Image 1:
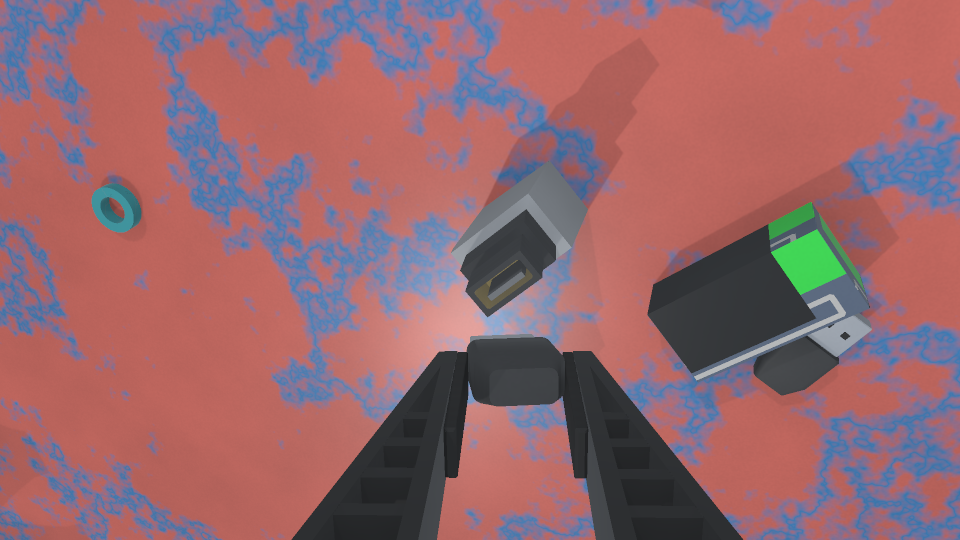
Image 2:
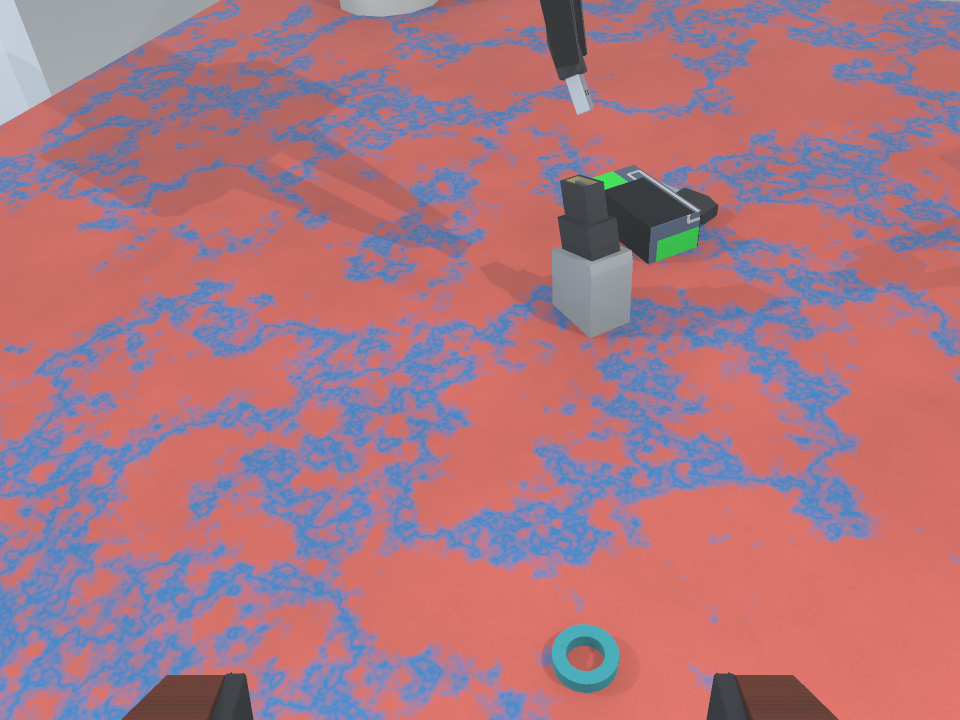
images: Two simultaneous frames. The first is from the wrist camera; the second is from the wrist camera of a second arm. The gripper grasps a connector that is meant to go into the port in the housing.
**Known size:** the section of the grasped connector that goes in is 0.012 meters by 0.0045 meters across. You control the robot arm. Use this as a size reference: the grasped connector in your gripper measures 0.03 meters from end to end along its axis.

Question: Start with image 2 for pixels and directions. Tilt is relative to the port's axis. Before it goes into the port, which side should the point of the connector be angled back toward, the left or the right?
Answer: It should be angled back toward the left.
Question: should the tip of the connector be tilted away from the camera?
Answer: yes
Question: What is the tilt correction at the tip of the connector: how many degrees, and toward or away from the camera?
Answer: 13° away from the camera
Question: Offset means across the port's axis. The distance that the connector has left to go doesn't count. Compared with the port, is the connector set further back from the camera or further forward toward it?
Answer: Further back
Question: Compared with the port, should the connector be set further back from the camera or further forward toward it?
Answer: Further forward
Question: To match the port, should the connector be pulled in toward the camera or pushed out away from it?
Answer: Pulled in
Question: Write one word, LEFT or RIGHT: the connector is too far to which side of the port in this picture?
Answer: RIGHT
